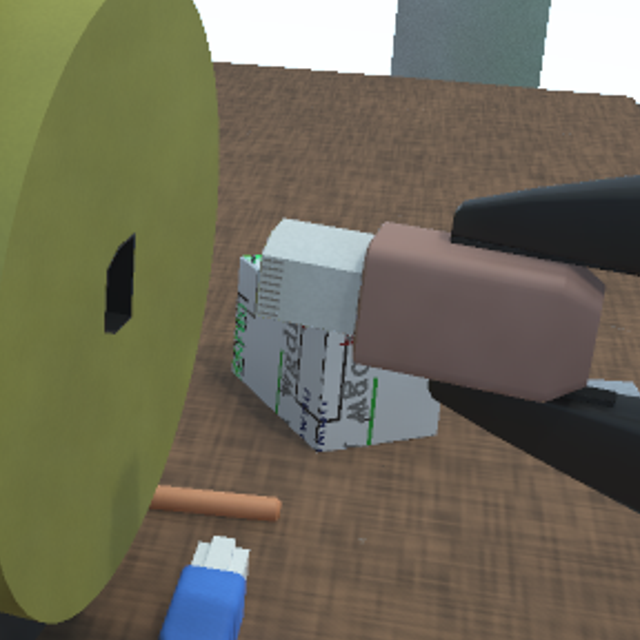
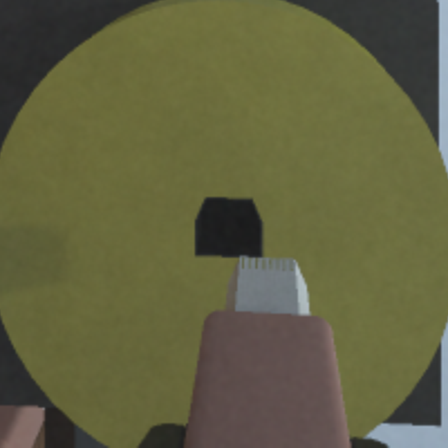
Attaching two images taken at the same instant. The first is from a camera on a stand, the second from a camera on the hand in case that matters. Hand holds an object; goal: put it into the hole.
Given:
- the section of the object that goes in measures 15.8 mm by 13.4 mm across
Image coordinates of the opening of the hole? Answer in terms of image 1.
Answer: (119, 288)

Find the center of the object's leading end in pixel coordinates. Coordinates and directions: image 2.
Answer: (267, 291)

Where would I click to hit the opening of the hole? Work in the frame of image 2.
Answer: (228, 227)

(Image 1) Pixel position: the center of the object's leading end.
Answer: (268, 272)

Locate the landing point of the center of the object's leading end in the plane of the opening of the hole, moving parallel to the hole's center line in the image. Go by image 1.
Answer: (115, 247)

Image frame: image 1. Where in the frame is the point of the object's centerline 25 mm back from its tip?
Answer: (413, 300)

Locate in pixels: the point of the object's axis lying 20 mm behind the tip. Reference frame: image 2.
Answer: (267, 373)

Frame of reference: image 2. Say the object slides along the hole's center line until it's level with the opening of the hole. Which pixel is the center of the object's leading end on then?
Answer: (264, 215)

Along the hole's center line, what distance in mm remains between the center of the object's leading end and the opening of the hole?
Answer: 27.9 mm

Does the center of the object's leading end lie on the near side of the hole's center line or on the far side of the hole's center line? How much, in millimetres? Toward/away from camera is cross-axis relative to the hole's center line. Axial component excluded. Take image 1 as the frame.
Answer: 6.2 mm to the near side

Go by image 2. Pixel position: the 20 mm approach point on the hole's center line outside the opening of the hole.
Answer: (224, 279)

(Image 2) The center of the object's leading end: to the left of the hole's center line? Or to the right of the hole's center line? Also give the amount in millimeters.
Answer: 8.9 mm right
